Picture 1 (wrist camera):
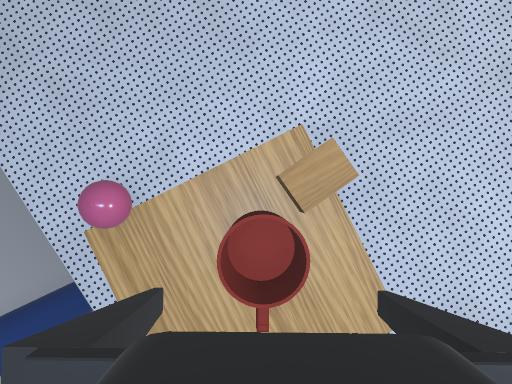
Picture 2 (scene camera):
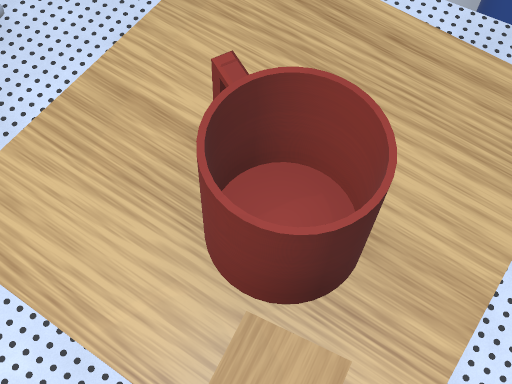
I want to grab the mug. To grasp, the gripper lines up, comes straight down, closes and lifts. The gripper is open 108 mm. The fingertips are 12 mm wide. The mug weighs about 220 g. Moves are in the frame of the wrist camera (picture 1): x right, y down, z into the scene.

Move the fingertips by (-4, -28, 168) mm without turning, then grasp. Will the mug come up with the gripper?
No

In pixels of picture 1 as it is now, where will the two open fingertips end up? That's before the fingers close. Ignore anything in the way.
(208, 216) and (309, 218)

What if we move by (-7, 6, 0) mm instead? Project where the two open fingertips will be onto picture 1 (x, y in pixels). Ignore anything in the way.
(149, 311) and (363, 314)

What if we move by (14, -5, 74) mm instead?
(212, 257) and (356, 259)

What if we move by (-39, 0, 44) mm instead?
(124, 275) and (290, 277)
